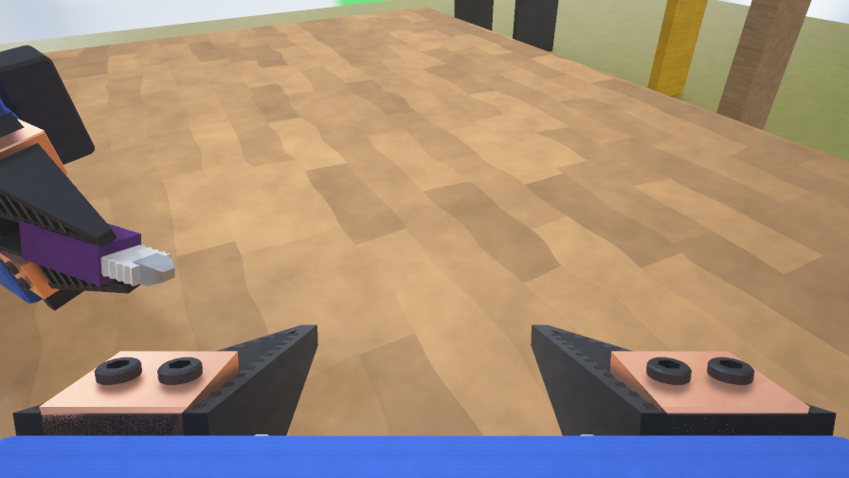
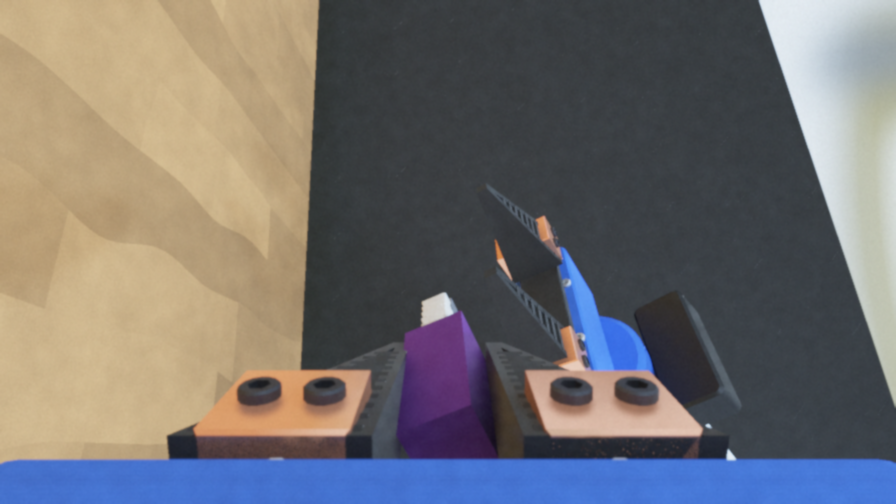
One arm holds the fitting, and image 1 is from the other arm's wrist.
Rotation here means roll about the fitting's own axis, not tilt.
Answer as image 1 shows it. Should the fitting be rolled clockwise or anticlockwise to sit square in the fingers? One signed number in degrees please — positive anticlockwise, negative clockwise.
24
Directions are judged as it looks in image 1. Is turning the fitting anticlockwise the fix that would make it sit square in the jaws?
Yes
